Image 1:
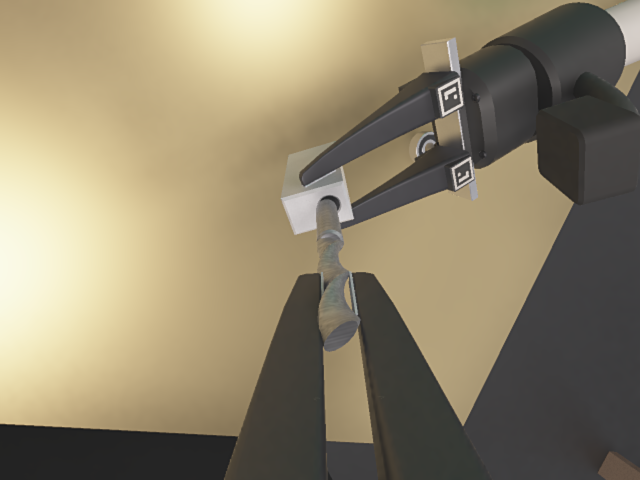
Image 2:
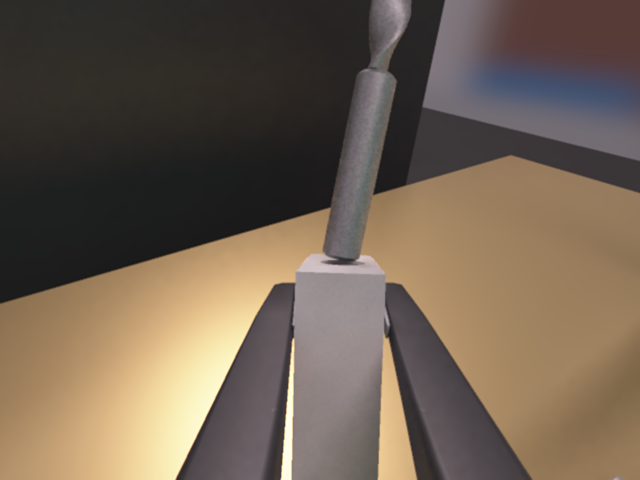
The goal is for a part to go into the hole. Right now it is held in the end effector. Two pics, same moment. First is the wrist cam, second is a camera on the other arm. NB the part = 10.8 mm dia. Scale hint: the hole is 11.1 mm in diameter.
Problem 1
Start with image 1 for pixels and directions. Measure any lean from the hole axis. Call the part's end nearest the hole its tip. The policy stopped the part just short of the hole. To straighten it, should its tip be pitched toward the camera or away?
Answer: Its tip should be pitched toward the camera.
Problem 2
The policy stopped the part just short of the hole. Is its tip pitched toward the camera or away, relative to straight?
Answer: Its tip is pitched away from the camera.
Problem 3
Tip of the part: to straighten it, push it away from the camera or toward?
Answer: Toward
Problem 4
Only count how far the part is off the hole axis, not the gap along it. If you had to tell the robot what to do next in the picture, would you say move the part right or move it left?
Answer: I'd say move it right.
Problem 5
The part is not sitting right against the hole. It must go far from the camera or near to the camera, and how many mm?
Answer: Near to the camera, by 1.1 mm.
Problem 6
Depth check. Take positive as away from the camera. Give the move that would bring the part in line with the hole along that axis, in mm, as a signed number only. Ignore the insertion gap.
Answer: -1.1
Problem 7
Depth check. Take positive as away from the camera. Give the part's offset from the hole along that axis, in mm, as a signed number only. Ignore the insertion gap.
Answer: +1.1
